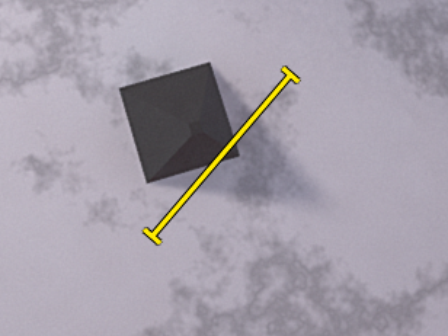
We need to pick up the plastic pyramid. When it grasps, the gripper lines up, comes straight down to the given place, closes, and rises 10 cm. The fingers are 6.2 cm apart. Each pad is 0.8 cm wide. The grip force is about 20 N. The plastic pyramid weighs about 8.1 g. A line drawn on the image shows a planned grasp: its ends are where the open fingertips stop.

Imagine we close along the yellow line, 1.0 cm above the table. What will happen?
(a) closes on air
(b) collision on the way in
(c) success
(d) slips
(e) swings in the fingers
d
